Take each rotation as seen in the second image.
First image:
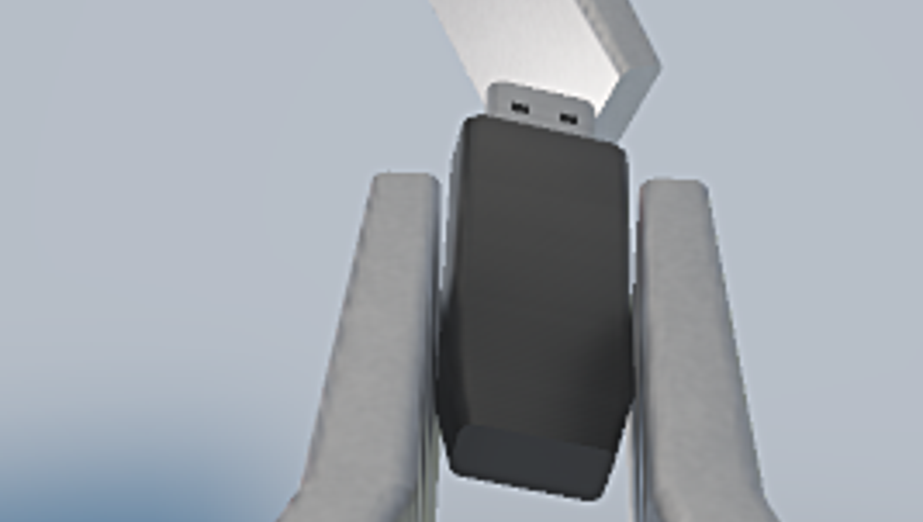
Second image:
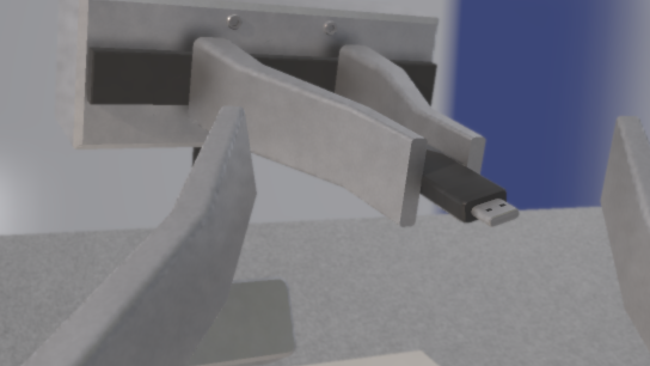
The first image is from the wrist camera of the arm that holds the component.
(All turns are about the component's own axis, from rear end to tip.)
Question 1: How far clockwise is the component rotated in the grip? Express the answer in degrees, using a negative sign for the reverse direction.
-13.4
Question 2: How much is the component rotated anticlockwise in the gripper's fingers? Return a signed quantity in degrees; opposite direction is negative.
13.4
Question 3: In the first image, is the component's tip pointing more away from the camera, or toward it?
Away
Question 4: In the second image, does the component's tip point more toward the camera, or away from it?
Toward
